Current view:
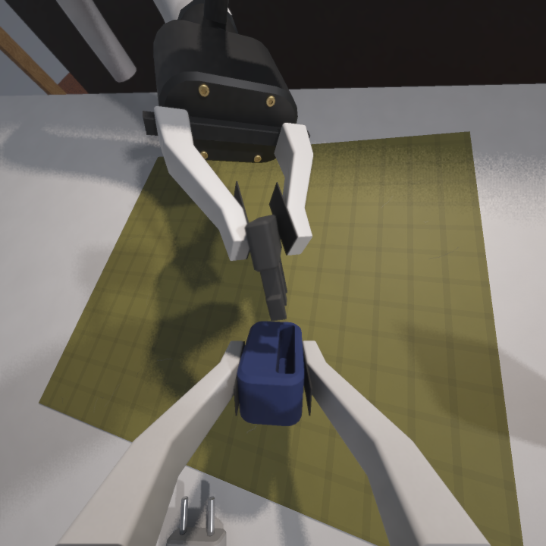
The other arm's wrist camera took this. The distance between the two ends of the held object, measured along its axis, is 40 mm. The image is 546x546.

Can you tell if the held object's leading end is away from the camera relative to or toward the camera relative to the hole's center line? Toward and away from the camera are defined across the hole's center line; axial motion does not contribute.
away
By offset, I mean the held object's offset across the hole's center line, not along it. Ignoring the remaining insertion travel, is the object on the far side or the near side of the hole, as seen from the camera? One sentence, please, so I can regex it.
It is on the far side.
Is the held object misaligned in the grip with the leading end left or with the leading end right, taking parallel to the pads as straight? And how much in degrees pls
right, 10 deg
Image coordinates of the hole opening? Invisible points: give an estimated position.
(286, 345)
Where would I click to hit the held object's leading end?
(280, 304)
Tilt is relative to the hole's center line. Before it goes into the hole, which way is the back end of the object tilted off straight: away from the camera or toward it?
The back end is tilted 2° away from the camera.
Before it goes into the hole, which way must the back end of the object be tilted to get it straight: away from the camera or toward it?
The back end must be tilted 2° toward the camera.
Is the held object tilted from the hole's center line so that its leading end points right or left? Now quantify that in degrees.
right, 11 deg
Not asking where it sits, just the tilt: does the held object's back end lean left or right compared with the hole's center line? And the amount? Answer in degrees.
left, 11 deg
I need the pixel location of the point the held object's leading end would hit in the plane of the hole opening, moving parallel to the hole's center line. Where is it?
(279, 336)
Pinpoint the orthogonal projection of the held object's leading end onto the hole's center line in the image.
(287, 310)
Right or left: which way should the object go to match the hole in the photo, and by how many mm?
Right, 3.3 mm
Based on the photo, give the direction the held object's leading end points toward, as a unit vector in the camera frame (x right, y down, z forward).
[0.20, 0.94, 0.28]
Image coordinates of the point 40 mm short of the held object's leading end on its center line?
(262, 219)
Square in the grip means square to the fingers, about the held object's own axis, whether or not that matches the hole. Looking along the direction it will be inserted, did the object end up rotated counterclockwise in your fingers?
No
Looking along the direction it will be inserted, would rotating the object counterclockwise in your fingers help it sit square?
Yes
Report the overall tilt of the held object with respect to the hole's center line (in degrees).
12 deg
